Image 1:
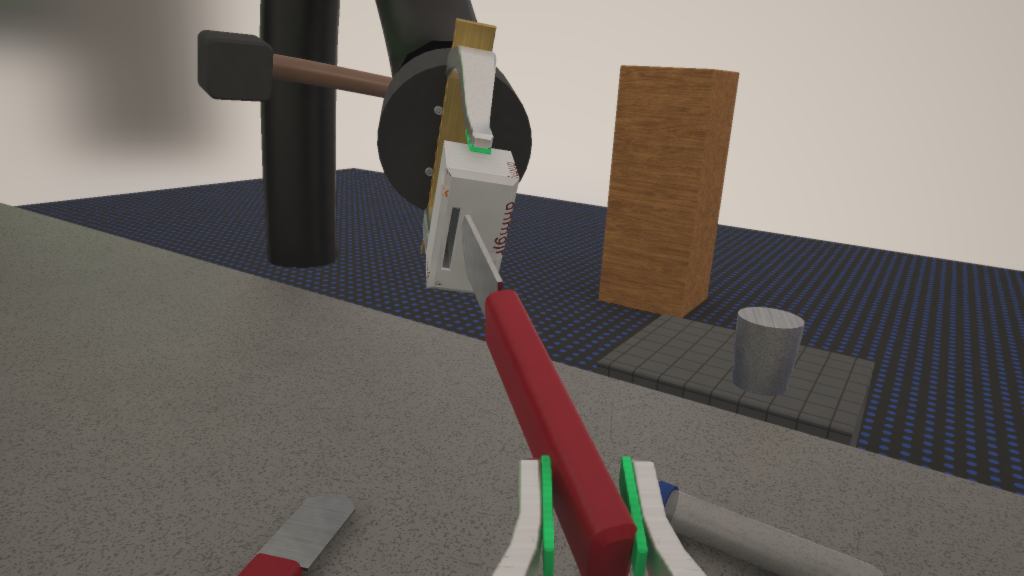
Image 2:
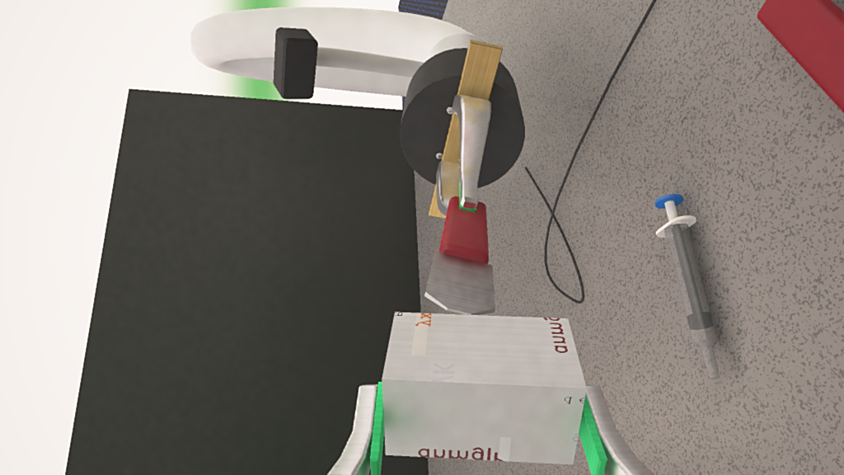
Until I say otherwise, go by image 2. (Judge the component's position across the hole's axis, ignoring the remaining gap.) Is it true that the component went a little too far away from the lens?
Yes
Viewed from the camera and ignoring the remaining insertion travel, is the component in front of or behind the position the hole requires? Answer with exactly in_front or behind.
behind
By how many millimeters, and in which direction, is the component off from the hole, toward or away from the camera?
2.3 mm away from the camera
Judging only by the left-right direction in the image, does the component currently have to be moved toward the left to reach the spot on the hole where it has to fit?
No
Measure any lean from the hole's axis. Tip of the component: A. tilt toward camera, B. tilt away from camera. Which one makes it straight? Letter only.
B
